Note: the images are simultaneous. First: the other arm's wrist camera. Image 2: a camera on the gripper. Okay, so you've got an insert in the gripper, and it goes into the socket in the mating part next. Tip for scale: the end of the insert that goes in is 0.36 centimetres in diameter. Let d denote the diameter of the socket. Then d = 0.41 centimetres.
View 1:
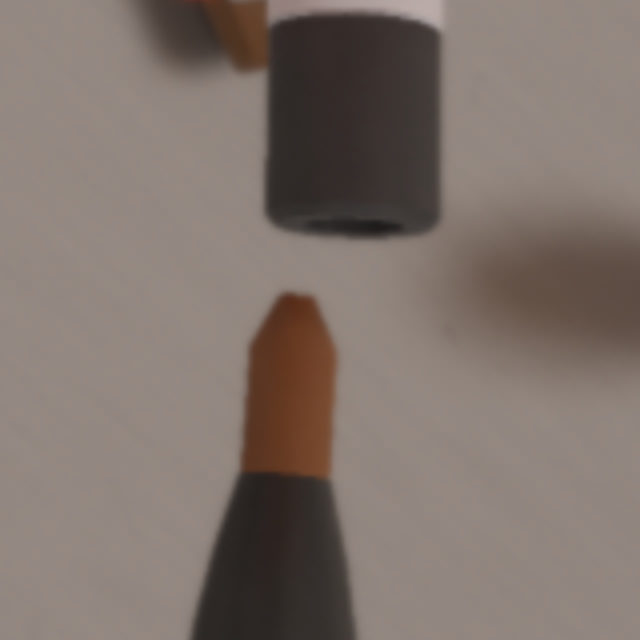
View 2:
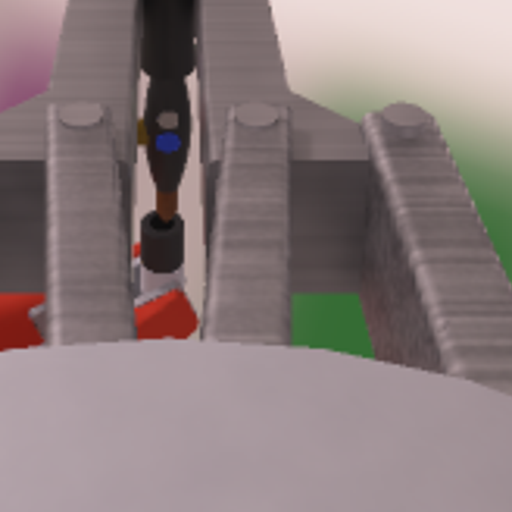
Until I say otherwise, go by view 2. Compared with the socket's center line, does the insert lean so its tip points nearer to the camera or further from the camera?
further
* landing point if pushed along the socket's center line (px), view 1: (298, 226)
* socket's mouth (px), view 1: (352, 227)
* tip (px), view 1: (296, 295)
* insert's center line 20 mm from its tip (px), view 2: (167, 123)
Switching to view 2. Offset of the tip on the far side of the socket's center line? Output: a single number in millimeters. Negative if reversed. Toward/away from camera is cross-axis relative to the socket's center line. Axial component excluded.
-2.1
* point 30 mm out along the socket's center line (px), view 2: (161, 73)
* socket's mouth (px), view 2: (162, 222)
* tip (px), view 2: (166, 217)
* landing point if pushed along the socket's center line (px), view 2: (166, 230)
